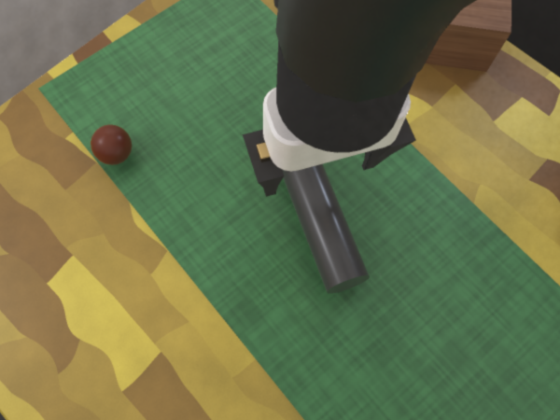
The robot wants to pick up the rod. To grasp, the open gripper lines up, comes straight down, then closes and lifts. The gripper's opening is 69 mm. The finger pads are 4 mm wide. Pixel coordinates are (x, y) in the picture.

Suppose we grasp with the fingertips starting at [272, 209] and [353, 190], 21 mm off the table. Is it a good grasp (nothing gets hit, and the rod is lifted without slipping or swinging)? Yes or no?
Yes
